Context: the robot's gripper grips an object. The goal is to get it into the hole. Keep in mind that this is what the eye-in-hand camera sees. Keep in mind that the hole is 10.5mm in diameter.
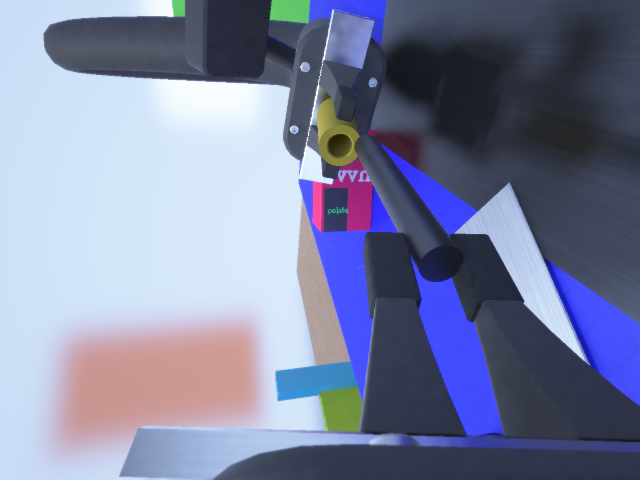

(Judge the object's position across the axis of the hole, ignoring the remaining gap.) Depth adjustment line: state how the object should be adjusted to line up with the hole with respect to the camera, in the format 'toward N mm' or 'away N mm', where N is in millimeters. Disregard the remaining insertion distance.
away 1.8 mm
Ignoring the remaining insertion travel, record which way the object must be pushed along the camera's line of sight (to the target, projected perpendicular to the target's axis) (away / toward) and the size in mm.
Away, 1.8 mm
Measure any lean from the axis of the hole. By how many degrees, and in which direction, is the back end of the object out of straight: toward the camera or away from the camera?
3°, toward the camera
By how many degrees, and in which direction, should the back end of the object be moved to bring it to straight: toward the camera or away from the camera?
3°, away from the camera
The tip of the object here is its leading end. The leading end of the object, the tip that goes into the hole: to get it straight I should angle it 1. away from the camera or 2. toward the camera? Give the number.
2
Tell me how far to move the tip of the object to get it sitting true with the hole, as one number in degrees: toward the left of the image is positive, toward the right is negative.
-5°
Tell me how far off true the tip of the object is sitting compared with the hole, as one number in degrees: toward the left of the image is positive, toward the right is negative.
5°
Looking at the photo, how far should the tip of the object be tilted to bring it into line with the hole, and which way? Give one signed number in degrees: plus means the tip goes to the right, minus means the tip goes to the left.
5°
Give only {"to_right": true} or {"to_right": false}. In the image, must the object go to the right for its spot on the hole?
{"to_right": false}
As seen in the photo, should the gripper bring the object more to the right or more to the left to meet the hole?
It should bring it more to the left.
